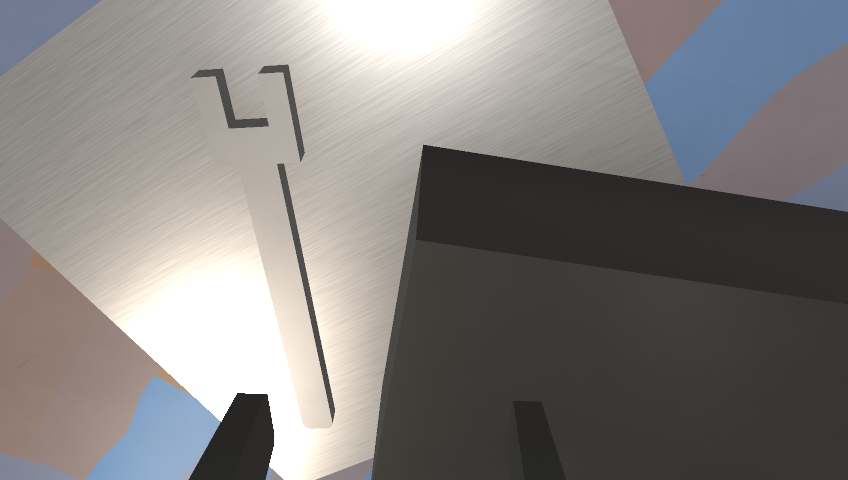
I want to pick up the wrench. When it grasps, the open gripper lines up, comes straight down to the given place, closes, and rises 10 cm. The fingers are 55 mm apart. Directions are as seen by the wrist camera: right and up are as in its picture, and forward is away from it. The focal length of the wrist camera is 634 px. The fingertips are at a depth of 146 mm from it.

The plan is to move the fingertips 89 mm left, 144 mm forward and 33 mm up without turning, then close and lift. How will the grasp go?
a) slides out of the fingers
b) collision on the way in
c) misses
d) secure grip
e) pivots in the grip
b

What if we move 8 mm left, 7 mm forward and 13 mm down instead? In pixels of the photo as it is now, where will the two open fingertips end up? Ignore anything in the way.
(244, 461) and (471, 468)

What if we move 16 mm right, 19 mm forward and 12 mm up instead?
(348, 348) and (560, 353)
